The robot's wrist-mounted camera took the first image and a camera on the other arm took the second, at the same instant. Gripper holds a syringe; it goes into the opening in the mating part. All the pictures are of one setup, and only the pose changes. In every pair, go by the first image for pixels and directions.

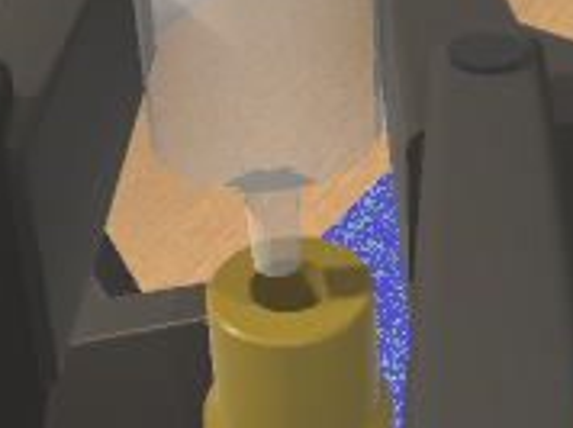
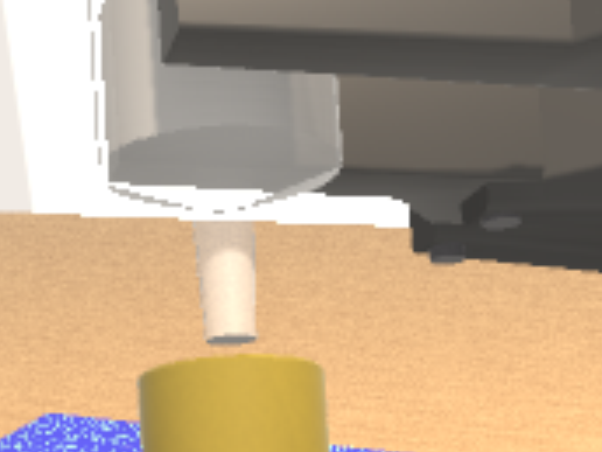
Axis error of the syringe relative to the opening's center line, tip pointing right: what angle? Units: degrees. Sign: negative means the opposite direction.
0
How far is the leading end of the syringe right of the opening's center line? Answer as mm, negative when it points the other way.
-1.1
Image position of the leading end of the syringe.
(277, 262)
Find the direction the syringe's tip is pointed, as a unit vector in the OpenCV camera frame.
[0.06, 0.94, 0.34]

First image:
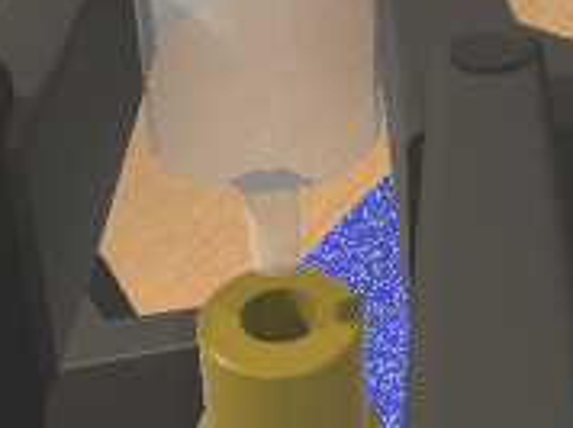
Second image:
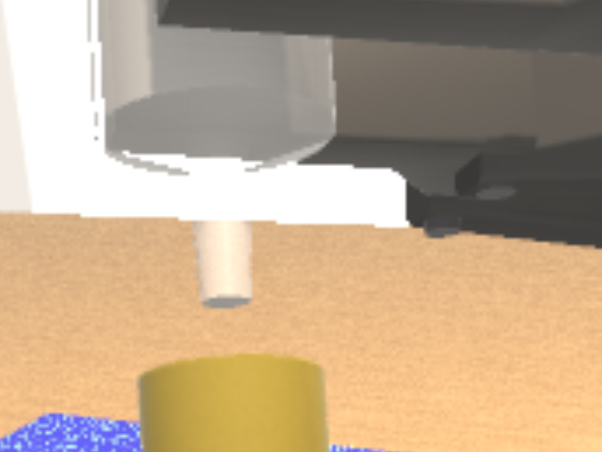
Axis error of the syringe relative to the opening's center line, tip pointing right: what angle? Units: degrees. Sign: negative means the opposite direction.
0
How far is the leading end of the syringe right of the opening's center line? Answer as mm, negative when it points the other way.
0.0
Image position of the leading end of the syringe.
(276, 262)
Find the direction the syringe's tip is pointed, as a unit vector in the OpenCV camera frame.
[0.06, 0.94, 0.34]

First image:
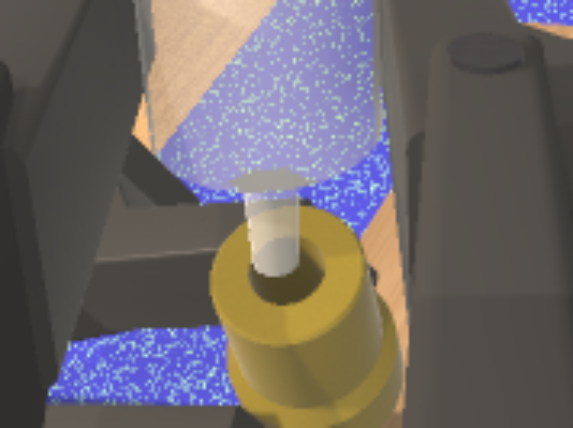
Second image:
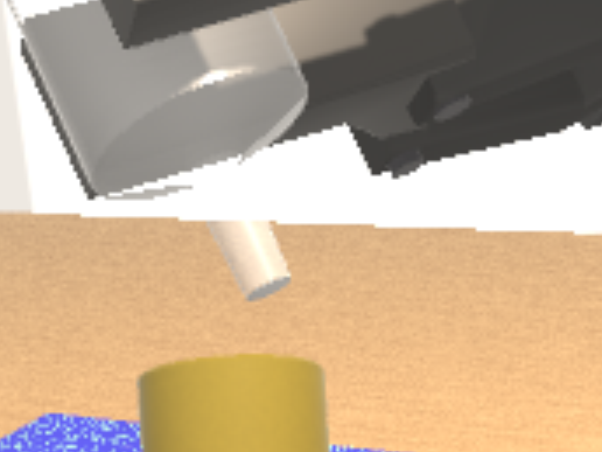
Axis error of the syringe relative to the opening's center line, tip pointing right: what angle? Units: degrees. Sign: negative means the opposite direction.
-11
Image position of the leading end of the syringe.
(276, 262)
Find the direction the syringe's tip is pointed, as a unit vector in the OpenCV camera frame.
[0.06, 0.94, 0.34]

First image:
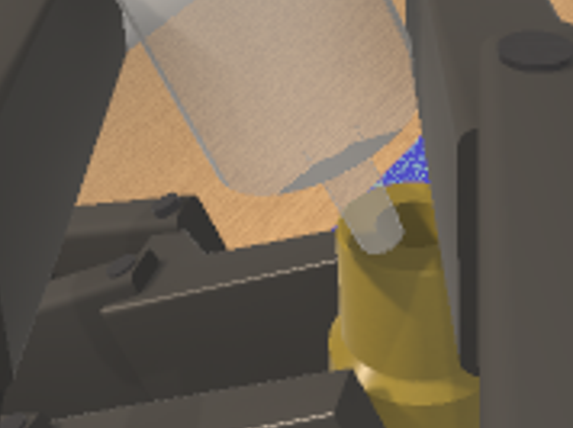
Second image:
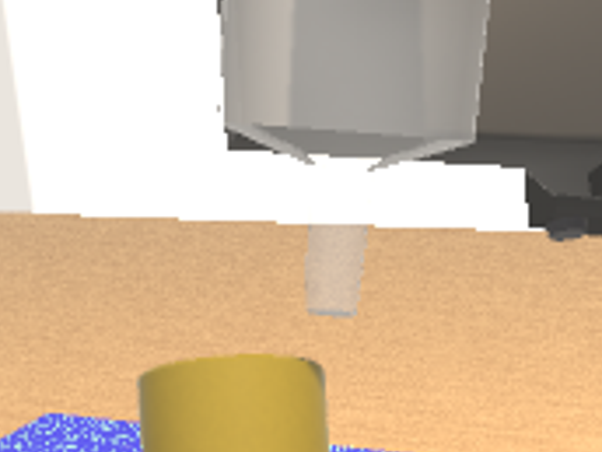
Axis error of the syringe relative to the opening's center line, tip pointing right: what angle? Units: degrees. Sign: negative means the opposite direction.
21
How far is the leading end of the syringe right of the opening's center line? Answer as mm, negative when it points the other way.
-3.4
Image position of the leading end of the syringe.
(382, 237)
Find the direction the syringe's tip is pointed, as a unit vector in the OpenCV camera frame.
[0.42, 0.84, 0.34]
